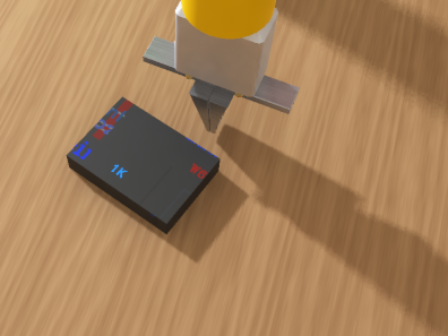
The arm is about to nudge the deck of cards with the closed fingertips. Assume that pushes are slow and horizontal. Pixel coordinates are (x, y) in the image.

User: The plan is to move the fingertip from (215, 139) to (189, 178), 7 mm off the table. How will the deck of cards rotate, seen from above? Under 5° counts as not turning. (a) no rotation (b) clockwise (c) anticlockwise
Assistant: b
